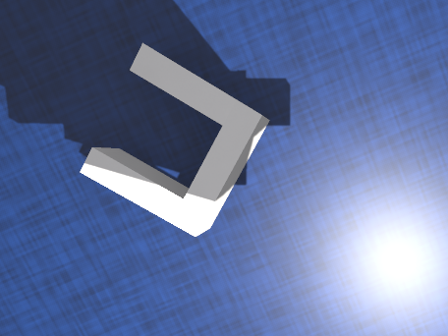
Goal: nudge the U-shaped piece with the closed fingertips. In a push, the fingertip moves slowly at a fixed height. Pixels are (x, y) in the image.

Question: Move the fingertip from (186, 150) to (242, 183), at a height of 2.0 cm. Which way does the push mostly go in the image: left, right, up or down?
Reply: right

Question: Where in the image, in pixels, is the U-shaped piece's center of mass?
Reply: (190, 151)

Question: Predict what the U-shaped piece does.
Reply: It slides along with almost no turn.
